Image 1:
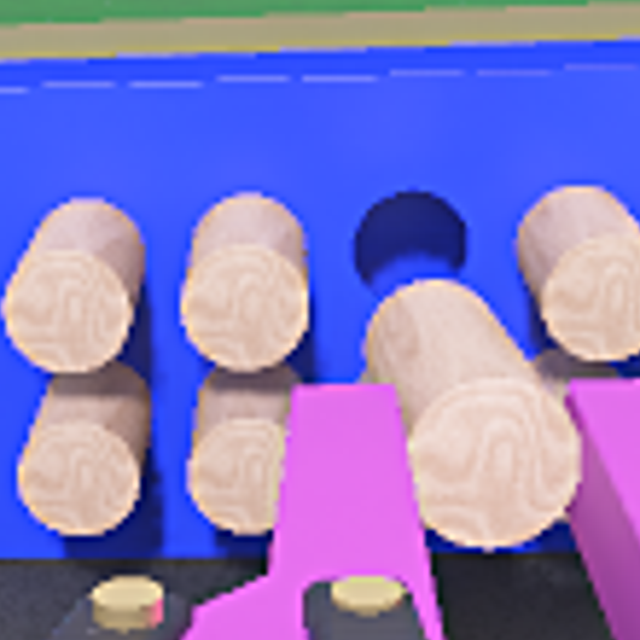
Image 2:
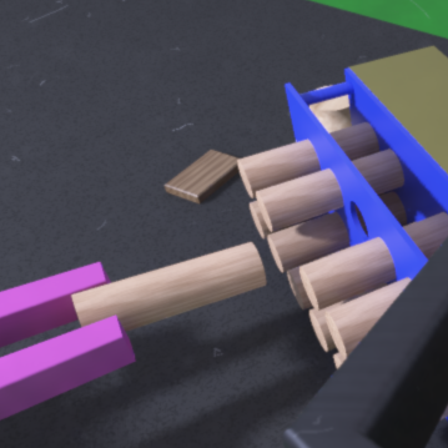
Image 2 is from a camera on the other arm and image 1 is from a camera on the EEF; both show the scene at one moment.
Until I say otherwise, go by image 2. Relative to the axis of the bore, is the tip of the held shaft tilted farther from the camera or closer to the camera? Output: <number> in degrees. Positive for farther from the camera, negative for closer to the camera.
5
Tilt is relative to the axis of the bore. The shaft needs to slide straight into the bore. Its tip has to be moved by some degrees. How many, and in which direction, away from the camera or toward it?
5 degrees, toward the camera.
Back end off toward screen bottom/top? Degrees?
Toward screen top, 3°
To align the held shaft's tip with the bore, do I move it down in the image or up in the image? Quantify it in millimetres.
2 mm up
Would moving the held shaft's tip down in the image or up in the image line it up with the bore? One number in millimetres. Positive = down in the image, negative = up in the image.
-2
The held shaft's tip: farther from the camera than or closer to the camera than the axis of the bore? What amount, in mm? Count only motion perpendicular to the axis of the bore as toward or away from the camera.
2 mm farther
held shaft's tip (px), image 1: (431, 347)
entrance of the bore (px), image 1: (410, 249)
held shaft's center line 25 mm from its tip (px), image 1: (457, 396)
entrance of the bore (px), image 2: (359, 221)
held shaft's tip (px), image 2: (257, 263)
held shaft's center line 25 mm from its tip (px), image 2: (176, 289)
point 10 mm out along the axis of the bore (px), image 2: (332, 231)
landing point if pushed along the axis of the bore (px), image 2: (359, 226)
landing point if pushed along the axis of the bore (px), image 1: (410, 267)
